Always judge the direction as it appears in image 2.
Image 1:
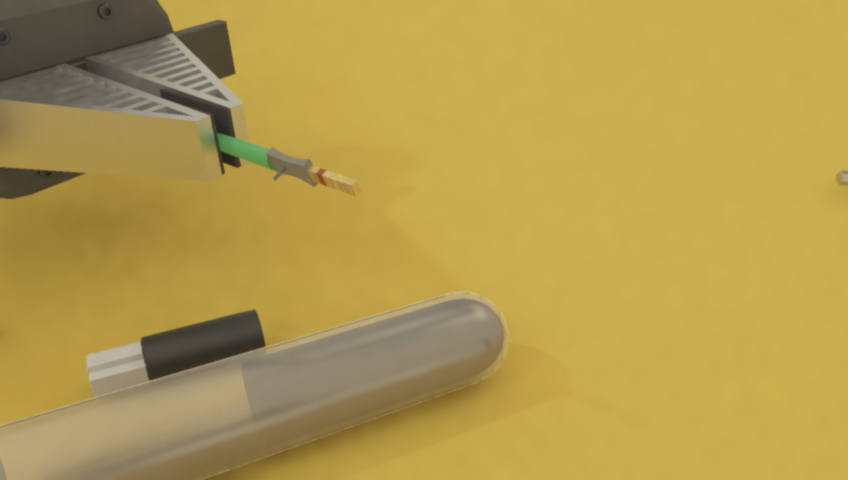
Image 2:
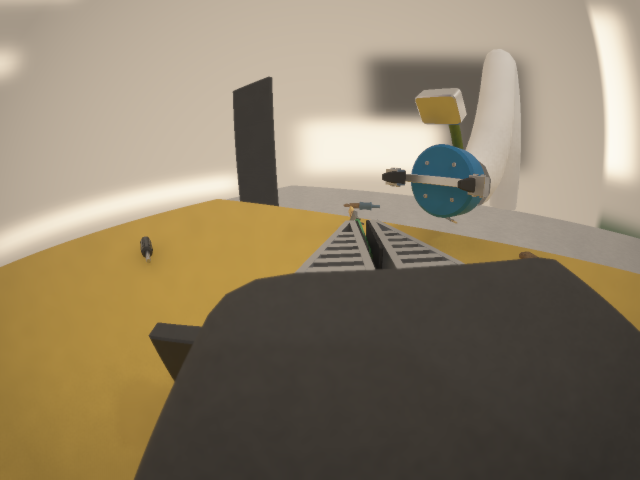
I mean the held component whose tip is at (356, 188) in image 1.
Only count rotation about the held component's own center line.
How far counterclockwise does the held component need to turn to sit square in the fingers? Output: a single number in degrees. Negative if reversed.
21

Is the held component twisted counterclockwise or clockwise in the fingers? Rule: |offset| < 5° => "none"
clockwise

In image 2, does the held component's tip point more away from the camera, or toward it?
away
